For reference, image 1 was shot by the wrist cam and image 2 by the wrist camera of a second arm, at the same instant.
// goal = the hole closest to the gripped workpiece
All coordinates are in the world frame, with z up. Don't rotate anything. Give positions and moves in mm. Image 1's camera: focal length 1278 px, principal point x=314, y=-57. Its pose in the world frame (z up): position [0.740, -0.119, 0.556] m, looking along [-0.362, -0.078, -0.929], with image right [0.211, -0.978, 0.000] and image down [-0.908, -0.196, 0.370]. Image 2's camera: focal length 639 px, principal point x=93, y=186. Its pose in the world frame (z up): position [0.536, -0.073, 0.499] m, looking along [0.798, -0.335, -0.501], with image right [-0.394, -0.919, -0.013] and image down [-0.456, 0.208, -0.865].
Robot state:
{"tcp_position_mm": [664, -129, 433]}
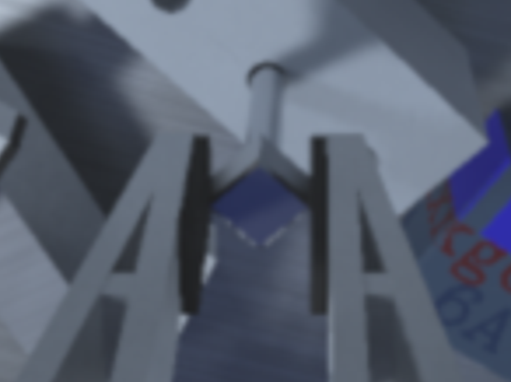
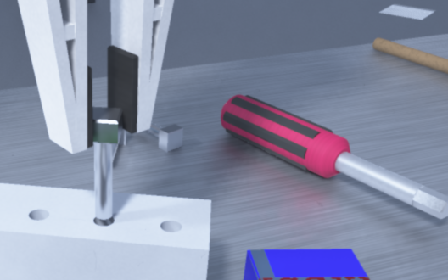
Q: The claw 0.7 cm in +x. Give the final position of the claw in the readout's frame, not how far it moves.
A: [671, -129, 433]

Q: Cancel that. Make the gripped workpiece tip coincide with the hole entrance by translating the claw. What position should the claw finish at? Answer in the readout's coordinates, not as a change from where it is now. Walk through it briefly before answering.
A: Now at [664, -129, 433]
Move by [0, 0, -1]
x: 664 + 0 = 664
y: -129 + 0 = -129
z: 433 - 1 = 432
Final answer: [664, -129, 432]
